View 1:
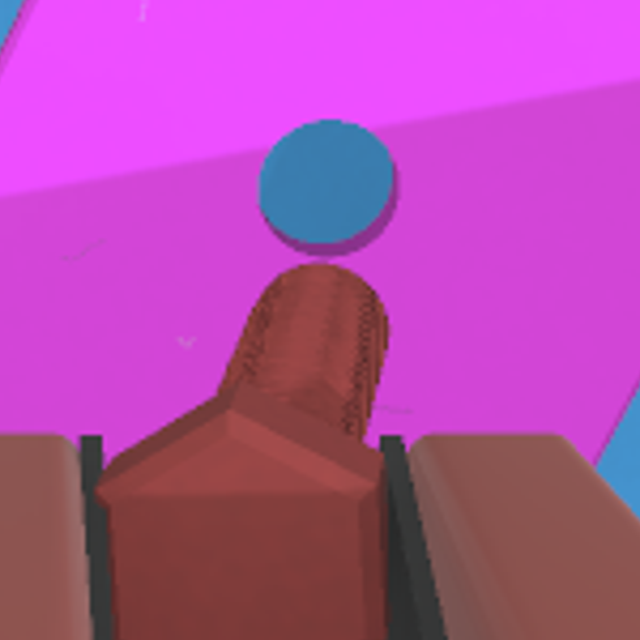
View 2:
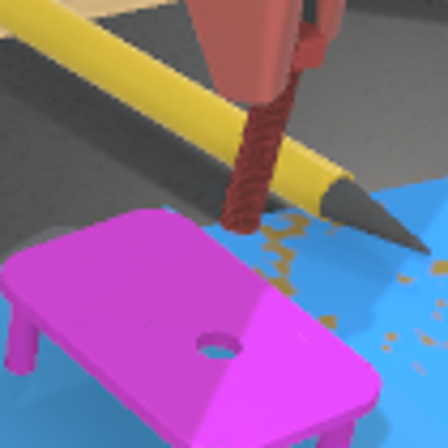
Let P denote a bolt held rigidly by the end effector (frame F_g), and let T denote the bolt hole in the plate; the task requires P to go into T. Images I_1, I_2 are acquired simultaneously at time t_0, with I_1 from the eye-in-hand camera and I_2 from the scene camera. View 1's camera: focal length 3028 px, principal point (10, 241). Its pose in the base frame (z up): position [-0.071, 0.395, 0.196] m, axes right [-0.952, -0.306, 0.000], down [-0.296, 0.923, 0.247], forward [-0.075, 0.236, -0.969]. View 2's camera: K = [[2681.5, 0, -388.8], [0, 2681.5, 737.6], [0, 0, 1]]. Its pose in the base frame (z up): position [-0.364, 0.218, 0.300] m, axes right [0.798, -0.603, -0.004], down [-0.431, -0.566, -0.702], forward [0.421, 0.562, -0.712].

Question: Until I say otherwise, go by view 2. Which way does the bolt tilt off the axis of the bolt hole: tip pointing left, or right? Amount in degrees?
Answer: 3.9° left

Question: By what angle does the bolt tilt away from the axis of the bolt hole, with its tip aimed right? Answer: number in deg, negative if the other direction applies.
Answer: -3.9

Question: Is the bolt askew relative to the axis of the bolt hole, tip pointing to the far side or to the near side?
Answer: near side

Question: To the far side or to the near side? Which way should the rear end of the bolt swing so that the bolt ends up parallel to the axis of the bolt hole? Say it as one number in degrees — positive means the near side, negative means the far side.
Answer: +10.1

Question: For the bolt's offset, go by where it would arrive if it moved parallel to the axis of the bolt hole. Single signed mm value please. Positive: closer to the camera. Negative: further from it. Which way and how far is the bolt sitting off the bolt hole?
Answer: -3
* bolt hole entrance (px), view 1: (328, 188)
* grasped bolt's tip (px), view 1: (320, 327)
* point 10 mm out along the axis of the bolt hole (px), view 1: (350, 239)
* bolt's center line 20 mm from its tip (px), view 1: (270, 474)
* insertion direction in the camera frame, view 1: [0.00, -0.25, 0.97]
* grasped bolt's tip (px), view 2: (238, 226)
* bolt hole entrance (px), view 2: (219, 345)
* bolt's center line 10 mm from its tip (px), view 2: (255, 163)
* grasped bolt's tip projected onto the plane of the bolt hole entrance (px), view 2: (217, 334)
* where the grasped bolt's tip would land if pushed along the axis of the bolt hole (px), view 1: (280, 217)
